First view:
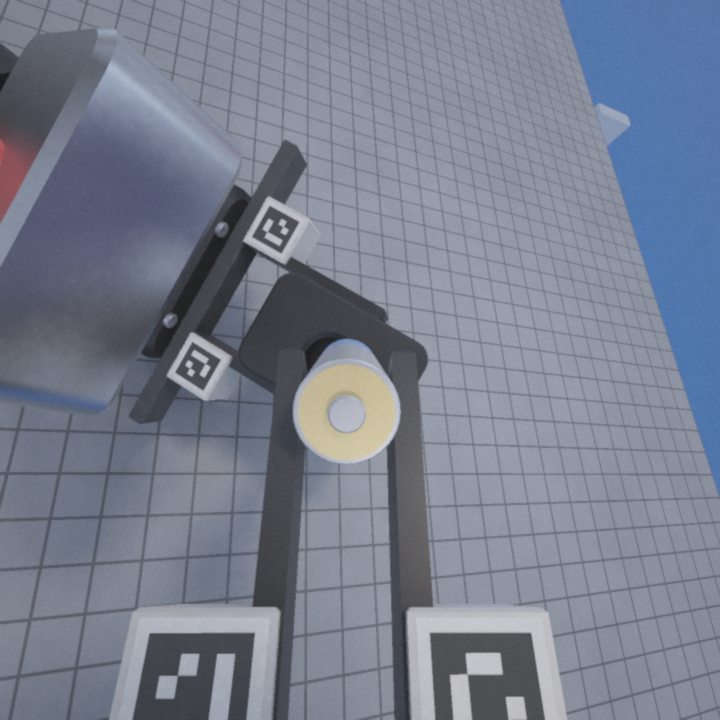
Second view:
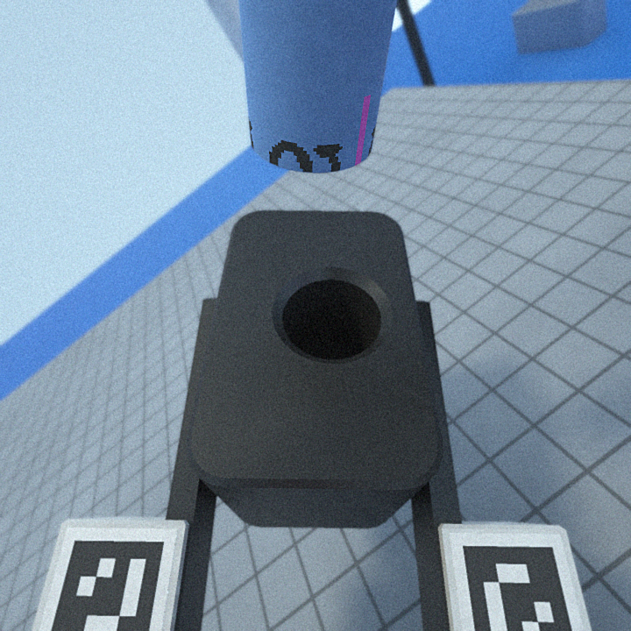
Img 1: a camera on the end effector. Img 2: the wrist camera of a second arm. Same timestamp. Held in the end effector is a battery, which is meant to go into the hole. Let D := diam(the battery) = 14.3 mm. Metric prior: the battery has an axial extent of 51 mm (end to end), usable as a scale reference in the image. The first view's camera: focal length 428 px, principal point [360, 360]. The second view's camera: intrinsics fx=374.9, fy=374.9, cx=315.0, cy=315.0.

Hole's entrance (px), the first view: [329, 363]
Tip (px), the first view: [347, 367]
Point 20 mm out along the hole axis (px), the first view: [323, 367]
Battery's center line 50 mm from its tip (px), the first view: [346, 412]
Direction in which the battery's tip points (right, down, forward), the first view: [-0.03, -0.10, 0.99]
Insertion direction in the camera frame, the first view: [0.00, -0.03, 1.00]
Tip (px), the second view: [311, 144]
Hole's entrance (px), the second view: [332, 310]
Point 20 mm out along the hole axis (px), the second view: [339, 211]
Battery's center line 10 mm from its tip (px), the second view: [315, 42]
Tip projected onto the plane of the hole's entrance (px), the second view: [311, 285]
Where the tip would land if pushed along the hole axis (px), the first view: [350, 363]

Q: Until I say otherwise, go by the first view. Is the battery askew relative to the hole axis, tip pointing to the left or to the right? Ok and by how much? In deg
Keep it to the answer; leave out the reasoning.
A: Left, 2 degrees

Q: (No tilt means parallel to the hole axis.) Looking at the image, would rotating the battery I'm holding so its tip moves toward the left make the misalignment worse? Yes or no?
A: Yes

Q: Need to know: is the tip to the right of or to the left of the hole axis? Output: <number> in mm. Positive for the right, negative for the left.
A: 6.5

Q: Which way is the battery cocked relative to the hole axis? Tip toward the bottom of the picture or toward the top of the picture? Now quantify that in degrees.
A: Up, 4 degrees

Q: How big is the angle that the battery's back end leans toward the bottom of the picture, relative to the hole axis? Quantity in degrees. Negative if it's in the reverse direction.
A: 4

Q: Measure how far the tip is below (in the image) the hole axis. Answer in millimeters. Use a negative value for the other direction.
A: -0.2

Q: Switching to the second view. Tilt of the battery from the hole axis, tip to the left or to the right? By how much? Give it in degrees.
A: Left, 2 degrees
